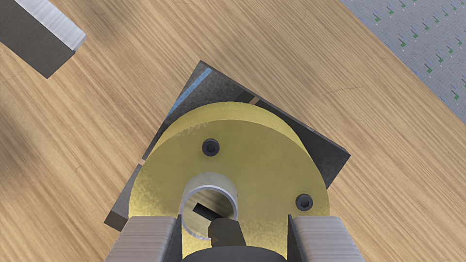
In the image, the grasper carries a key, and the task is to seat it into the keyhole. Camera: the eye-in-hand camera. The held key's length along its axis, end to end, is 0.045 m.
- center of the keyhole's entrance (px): [208, 214]
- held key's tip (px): [221, 222]
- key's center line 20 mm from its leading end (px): [228, 251]
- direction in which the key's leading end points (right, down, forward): [-0.11, -0.16, 0.98]
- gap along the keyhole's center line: 1.9 mm
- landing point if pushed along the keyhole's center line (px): [222, 220]

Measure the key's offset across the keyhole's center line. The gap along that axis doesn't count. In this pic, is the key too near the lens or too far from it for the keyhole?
Too far

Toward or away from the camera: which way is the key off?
Away from the camera

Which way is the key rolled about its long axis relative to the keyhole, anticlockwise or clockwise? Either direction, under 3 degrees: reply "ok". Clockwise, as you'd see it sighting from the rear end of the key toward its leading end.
anticlockwise

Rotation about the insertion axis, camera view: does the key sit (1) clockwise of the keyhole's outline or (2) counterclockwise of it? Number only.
2

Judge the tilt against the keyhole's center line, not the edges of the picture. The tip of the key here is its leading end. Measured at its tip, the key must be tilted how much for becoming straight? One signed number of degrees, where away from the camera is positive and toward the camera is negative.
-5°

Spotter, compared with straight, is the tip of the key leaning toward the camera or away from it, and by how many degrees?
Away from the camera, 5°

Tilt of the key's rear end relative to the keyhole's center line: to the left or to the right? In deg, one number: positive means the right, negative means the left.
5
